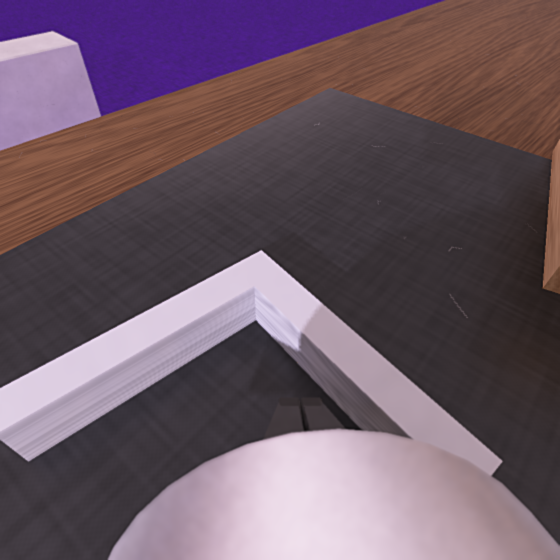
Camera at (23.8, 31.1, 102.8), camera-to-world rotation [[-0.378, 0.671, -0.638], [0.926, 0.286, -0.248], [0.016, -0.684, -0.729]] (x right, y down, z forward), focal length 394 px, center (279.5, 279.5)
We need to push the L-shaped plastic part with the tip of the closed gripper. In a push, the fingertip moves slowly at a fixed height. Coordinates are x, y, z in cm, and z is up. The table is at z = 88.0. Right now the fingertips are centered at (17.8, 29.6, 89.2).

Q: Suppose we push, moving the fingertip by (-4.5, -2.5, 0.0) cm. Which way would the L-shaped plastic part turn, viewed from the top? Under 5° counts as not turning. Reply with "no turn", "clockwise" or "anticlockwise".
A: anticlockwise
